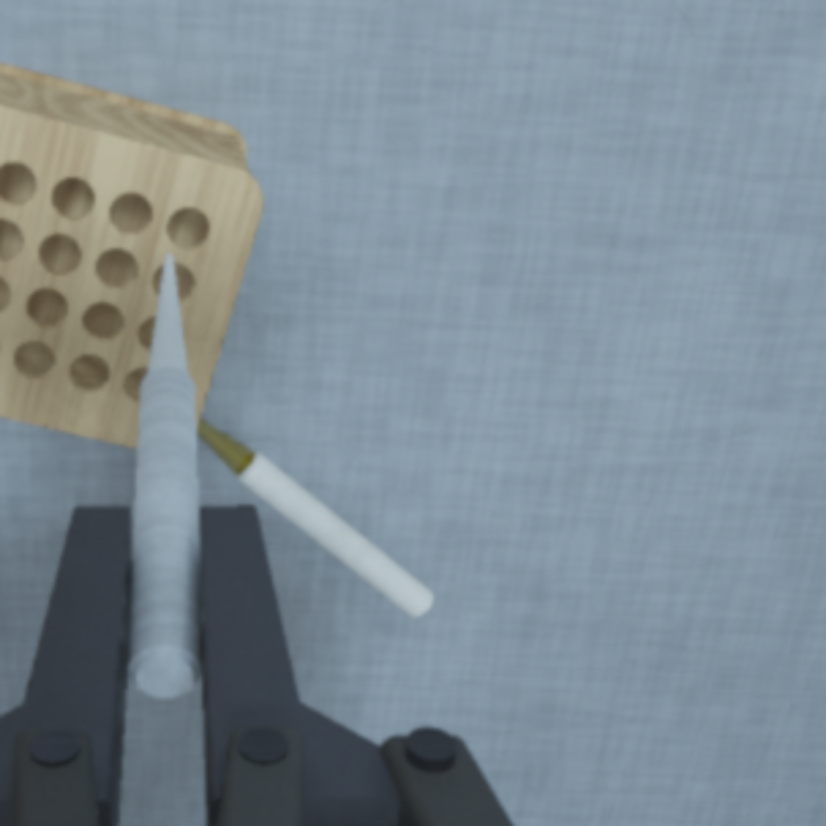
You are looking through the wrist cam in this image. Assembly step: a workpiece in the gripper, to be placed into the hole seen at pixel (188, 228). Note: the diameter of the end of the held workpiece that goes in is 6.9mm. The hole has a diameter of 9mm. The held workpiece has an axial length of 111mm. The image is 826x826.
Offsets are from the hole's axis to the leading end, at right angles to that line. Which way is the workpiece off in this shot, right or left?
It's off to the left.

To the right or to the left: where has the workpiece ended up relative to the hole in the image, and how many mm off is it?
To the left, 4 mm

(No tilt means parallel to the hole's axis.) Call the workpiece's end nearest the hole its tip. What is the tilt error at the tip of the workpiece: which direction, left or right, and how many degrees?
Right, 2°

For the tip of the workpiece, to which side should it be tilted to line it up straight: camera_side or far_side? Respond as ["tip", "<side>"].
["tip", "far_side"]

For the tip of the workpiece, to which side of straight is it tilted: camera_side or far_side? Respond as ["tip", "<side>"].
["tip", "camera_side"]
